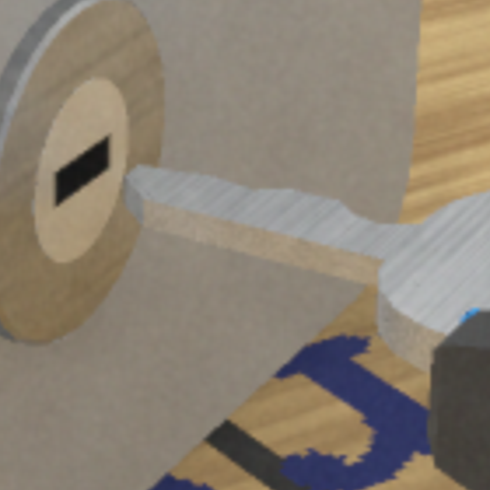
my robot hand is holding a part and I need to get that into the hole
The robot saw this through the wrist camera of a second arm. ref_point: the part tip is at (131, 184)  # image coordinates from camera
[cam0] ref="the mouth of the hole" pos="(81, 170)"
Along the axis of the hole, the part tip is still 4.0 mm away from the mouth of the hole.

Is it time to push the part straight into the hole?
Yes. It's lined up and straight, so push it straight in.
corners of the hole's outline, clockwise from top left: (53, 172), (110, 132), (109, 168), (52, 209)
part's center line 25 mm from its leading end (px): (456, 265)
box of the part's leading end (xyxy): [123, 164, 139, 203]
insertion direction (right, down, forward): [-0.89, -0.18, 0.42]
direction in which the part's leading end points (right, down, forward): [-0.89, -0.18, 0.42]
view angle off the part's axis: 64.4°
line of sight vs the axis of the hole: 63.5°
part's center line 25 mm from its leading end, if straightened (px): (456, 265)
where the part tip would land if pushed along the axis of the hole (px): (82, 171)
